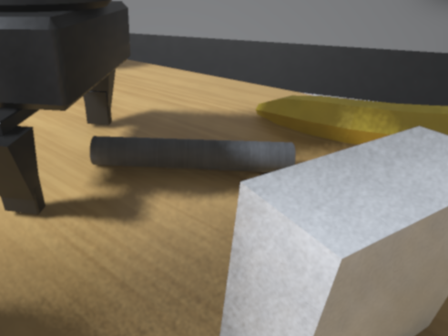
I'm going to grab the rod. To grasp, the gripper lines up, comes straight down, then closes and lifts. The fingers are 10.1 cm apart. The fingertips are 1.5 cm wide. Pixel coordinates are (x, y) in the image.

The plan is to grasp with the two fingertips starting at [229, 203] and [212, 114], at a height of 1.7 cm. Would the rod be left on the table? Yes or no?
Yes
